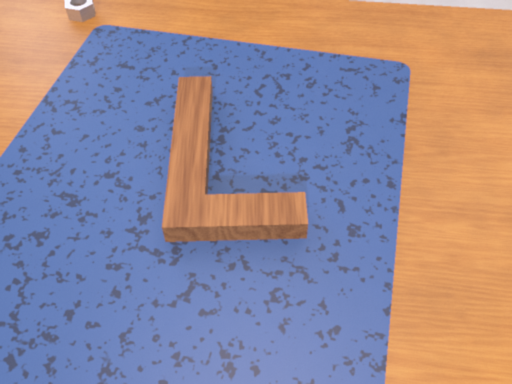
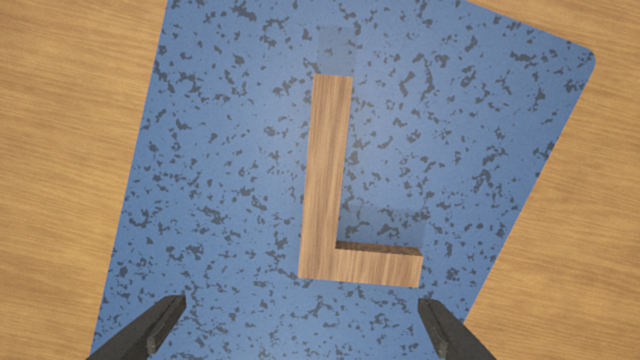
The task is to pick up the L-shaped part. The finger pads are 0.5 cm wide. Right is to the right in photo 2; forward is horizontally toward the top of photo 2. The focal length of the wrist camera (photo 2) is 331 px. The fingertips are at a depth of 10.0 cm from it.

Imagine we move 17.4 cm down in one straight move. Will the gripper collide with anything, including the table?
Yes.

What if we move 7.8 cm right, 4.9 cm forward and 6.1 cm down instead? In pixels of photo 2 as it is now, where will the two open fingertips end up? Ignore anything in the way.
(404, 125) and (561, 127)

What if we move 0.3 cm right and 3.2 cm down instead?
(226, 253) and (401, 255)

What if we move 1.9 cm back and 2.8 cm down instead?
(219, 302) and (394, 305)

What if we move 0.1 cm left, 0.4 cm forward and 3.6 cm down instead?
(219, 239) and (391, 241)

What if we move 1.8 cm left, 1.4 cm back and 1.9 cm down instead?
(162, 305) and (351, 307)

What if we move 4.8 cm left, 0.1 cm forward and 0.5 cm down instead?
(44, 289) and (263, 292)

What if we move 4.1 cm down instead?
(225, 244) and (390, 246)

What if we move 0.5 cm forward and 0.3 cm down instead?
(188, 278) and (414, 281)
